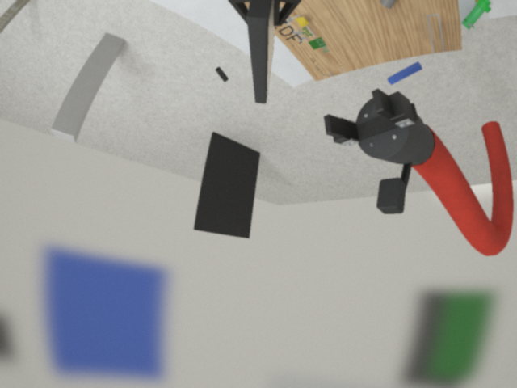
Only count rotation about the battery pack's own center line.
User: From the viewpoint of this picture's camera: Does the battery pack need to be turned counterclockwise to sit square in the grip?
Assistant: yes

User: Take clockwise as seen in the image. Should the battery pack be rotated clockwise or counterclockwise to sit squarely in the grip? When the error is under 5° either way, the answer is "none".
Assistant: counterclockwise
